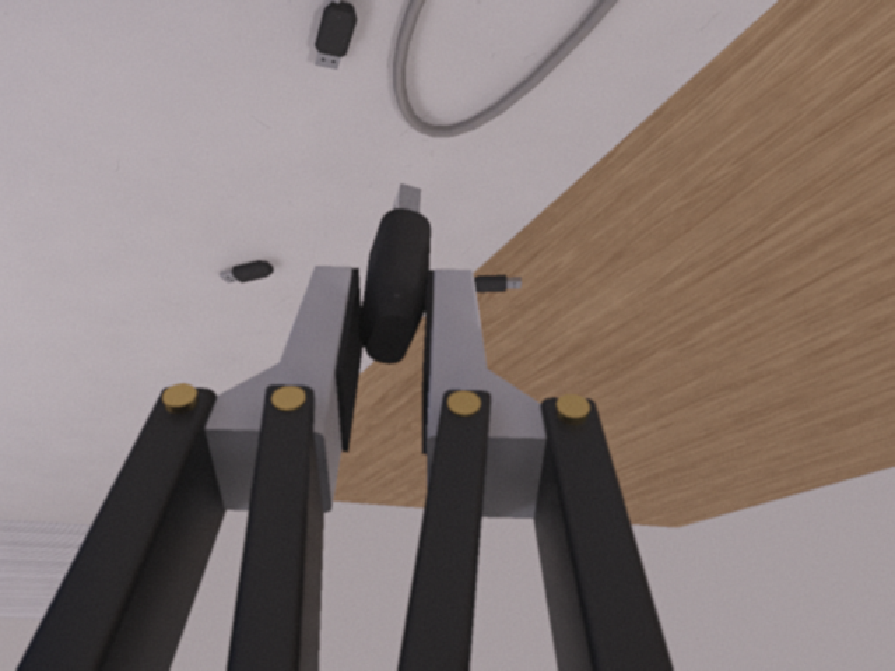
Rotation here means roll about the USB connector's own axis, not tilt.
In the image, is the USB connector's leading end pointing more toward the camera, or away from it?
Away
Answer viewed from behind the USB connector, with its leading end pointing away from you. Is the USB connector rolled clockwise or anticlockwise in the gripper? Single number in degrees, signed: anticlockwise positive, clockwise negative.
-17
